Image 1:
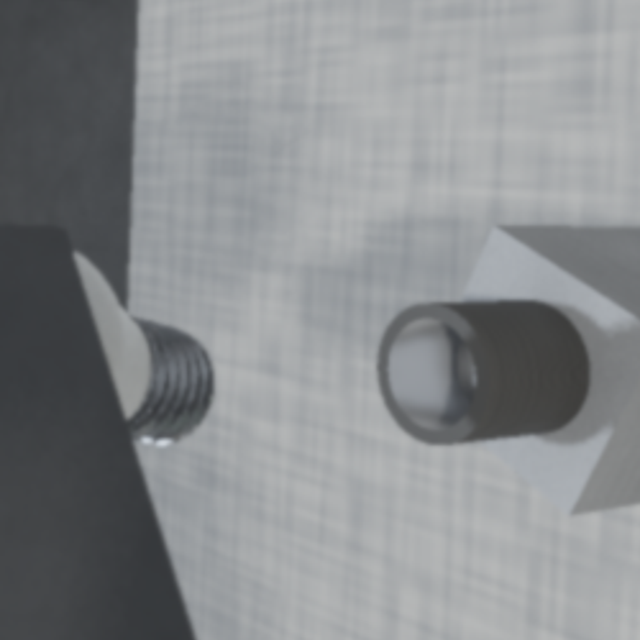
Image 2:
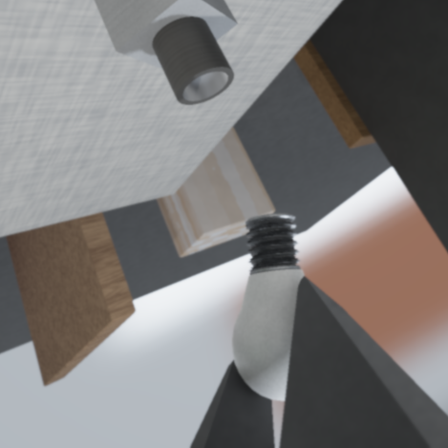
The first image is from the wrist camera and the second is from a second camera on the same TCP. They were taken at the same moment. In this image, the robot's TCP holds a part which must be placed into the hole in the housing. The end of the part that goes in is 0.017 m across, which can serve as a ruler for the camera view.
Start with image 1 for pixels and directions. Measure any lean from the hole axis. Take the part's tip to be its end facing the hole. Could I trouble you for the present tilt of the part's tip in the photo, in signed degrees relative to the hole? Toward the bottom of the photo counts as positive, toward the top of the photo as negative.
+9°
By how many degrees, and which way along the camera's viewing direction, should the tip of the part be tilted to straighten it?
19° toward the camera
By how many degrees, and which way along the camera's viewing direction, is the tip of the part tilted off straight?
19° away from the camera
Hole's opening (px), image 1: (430, 374)
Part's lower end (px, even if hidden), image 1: (168, 385)
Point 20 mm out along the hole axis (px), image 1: (341, 380)
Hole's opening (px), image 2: (205, 86)
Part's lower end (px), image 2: (269, 218)
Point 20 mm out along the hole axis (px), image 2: (228, 130)
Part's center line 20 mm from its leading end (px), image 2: (276, 283)
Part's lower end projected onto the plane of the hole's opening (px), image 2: (204, 88)
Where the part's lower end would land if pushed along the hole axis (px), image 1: (430, 366)
